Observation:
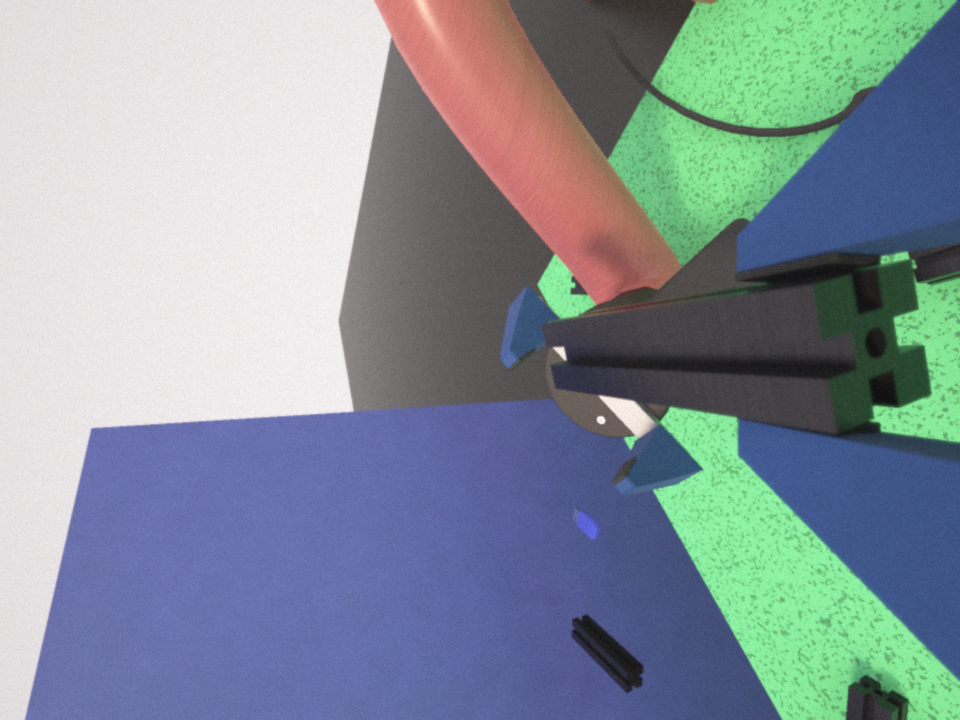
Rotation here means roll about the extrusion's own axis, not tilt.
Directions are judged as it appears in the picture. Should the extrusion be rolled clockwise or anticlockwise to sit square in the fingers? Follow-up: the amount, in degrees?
13.1 deg clockwise
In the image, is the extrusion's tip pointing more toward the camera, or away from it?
Away
